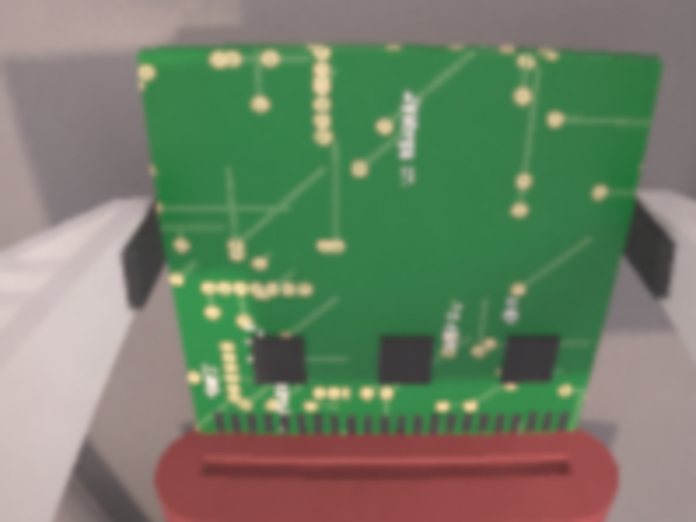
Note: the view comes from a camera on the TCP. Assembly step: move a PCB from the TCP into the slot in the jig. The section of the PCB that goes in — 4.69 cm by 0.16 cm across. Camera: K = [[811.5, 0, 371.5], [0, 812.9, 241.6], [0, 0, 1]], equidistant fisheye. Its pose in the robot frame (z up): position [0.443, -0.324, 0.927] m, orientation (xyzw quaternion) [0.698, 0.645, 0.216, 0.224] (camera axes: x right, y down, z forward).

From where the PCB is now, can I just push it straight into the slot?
Yes. It's lined up and straight, so slide it straight in.

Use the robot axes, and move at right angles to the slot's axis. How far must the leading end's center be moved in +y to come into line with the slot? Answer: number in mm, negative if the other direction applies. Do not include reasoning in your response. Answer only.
0

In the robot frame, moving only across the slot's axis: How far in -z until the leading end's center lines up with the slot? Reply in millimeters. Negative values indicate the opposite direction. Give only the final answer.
0

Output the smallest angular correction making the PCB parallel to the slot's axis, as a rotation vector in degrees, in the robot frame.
[0, 0, 0]

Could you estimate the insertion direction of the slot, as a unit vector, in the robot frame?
[1.00, -0.09, 0.00]

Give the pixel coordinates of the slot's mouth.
(387, 469)

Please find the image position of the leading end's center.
(388, 431)

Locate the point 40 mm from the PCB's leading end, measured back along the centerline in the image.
(400, 143)

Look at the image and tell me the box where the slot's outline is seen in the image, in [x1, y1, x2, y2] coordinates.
[202, 457, 569, 474]

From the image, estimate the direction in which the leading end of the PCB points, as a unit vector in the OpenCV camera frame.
[-0.02, 0.81, 0.59]

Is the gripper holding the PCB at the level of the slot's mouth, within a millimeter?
No

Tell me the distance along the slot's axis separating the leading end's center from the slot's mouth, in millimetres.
7 mm

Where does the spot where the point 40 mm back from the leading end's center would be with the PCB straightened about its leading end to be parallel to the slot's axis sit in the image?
(400, 143)

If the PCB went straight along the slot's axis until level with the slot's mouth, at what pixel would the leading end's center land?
(387, 466)
